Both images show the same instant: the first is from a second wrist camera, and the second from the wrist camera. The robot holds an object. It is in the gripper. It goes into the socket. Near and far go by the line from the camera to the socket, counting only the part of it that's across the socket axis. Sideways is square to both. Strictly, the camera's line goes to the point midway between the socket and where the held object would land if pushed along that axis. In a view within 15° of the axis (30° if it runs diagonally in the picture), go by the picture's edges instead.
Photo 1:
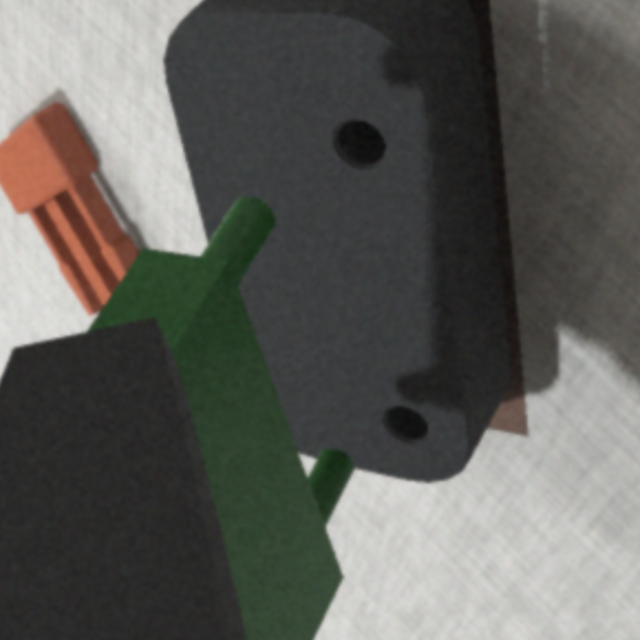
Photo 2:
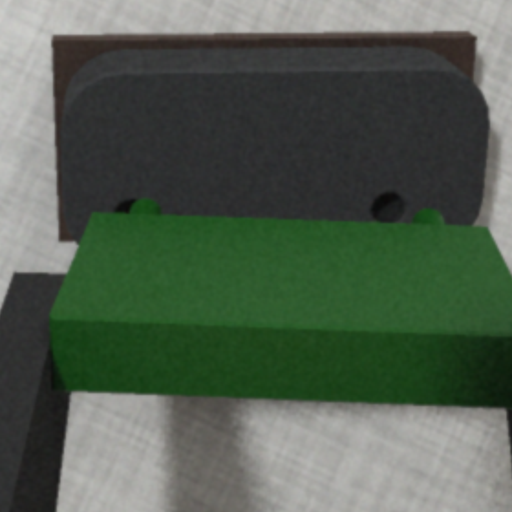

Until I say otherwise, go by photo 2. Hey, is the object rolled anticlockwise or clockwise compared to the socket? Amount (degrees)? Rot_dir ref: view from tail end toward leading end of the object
clockwise, 1°
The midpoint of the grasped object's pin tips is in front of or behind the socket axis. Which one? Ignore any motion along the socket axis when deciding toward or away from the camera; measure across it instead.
in front
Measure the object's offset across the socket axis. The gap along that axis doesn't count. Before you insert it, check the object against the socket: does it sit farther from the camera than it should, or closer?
Closer
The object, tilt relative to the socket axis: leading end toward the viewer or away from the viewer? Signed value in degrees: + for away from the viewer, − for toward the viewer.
3
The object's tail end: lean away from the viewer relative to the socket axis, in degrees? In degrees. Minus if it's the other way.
-3
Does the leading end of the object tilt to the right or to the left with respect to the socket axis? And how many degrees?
right, 8°
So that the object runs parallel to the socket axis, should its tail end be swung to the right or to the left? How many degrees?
right, 8°
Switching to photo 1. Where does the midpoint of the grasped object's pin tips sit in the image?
(301, 346)
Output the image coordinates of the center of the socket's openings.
(384, 296)
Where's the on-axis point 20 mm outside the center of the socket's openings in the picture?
(317, 398)
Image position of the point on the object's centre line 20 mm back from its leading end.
(230, 473)
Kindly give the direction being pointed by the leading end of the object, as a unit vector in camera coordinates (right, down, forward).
[0.47, -0.73, 0.50]
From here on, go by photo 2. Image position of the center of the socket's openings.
(262, 213)
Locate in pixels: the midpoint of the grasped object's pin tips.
(286, 216)
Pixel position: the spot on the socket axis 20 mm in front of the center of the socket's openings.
(280, 261)
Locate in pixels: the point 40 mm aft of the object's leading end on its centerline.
(291, 338)
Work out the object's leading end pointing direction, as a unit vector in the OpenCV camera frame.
[0.03, -0.31, 0.95]
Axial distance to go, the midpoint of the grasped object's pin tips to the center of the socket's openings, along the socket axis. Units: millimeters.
13.6 mm
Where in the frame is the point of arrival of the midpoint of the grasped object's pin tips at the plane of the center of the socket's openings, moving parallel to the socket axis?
(273, 187)
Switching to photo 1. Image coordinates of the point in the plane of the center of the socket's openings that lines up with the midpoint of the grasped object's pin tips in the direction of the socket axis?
(348, 279)
